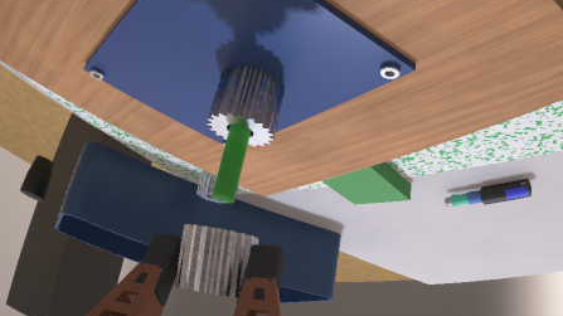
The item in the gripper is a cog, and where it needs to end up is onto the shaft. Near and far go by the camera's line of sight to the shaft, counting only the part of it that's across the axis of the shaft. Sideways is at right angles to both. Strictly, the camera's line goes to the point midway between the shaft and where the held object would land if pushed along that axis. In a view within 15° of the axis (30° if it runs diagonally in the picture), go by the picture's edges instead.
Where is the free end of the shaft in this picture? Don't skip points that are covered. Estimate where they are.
x=223, y=198
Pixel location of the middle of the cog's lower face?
x=221, y=232
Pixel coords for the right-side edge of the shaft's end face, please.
x=234, y=201
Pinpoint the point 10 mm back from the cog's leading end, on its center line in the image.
x=216, y=264
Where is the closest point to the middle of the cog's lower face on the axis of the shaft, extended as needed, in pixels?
x=215, y=232
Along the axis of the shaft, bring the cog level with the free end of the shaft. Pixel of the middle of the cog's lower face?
x=228, y=199
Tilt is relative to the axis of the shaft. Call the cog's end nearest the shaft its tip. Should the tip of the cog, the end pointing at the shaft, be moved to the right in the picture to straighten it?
Yes
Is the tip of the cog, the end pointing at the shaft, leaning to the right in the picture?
No
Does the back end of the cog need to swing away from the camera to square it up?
No
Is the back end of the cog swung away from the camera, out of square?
Yes
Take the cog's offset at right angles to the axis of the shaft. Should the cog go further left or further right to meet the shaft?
left
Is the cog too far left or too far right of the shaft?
right
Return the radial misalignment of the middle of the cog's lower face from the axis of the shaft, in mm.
2.2
